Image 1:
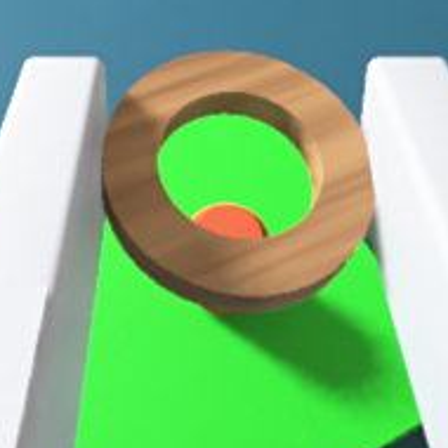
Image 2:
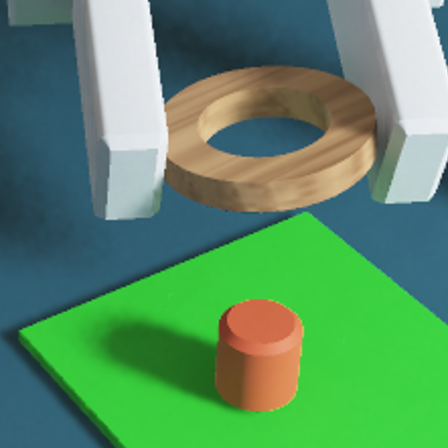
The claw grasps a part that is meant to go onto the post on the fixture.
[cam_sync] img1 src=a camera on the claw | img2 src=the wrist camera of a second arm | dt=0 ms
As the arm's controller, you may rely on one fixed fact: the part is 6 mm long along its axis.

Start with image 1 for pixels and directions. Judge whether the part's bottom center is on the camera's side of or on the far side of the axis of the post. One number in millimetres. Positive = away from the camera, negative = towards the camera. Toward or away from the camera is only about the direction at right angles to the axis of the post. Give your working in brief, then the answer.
Image 1: bottom at (233,182), post at (227,236)
Image 2: bottom at (266,151), post at (261,320)
Let g be the gap along the axis, d the offset away from image 1's camera, and s the offset to the right in image 1
s ≈ 0.3 mm
In image 1 it looks 7.2 mm out along the axis: 0.49 g + 0.87 d = 7.2
In image 2 it looks 27.5 mm out along the axis: 0.76 g - 0.64 d - 0.09 s = 27.5
Solving: g = 29.3 mm, d = -8.2 mm
Final answer: -8.2
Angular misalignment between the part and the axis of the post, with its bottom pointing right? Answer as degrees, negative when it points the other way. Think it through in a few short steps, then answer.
Bottom at (233,182)
10 mm back along its center line: (246,143)
If it were straight, that would be at (236,138)
The difference has a component of 9.9 px right
At about 7.97 px/mm, that's 9.9 / 7.97 = 1.2 mm
Its upper end leans asin(1.2 / 10) = 7° that way, so its bottom points left
Final answer: -7
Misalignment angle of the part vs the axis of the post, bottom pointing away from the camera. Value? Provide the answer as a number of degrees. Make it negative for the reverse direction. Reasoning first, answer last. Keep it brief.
If it were straight, the part would be seen about 33° from end-on
It's seen about 31° from end-on
Its upper end leans 33 - 31 = 2° towards the camera, so its bottom points away from the camera
Final answer: 2
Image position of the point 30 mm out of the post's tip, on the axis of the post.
(234,129)
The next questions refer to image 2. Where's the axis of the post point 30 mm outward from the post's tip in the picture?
(273,176)
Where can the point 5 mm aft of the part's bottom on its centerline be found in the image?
(264,125)
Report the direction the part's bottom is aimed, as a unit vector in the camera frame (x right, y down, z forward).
[0.10, 0.83, 0.55]
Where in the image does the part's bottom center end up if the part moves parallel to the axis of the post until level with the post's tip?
(255,290)
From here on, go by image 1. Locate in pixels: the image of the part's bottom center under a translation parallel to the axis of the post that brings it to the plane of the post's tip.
(226,282)
